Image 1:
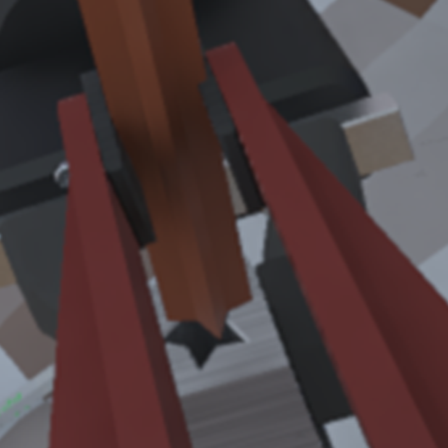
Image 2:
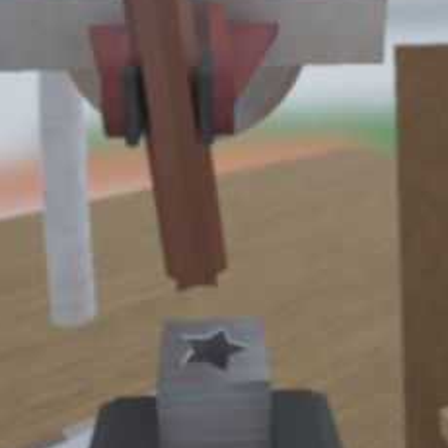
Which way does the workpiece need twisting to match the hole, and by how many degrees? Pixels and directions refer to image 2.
Clockwise, 20°

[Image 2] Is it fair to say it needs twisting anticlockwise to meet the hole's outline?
No

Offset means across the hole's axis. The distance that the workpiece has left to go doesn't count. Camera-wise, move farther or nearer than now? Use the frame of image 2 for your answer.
Nearer

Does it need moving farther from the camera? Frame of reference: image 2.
No.

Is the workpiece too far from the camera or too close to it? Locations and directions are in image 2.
Too far from the camera, by 4.9 mm.

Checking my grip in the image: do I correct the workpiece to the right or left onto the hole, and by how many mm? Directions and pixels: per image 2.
Right, 2.4 mm

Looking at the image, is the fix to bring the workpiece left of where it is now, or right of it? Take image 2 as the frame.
The fix is to bring it right.

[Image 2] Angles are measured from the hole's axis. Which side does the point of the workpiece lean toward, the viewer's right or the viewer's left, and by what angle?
The viewer's right, 6°

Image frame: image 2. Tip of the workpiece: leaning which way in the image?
Right

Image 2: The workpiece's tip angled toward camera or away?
toward

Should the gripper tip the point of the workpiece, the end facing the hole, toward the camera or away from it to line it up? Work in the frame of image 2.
Away from it

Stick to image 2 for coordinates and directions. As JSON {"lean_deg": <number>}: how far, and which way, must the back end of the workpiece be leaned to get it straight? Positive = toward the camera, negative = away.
{"lean_deg": 3}
